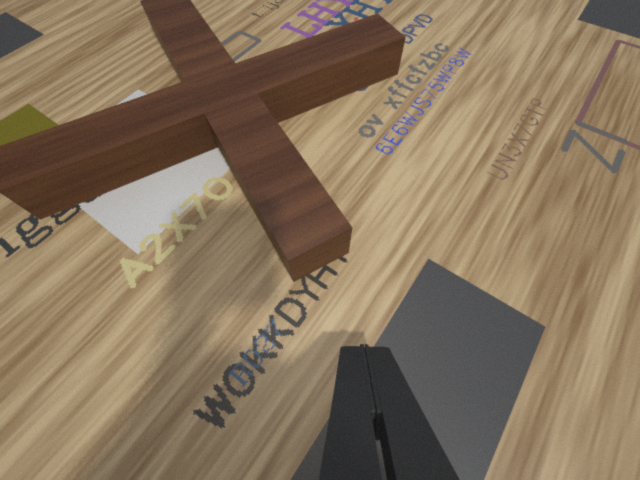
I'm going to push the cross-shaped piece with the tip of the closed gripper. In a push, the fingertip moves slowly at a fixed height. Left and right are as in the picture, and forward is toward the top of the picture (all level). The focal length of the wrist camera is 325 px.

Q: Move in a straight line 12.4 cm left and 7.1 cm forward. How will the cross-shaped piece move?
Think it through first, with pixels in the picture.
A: The push goes from [363, 356] to [23, 160].
In the picture, it goes mostly left.
The center of mass is at [226, 105]. Projected to the push's height, it's at [224, 99].
The push's line passes below the center of mass.
Pushing left, below the center of mass, turns it clockwise.
Answer: It slides, and turns clockwise by about 10° (seen from above).
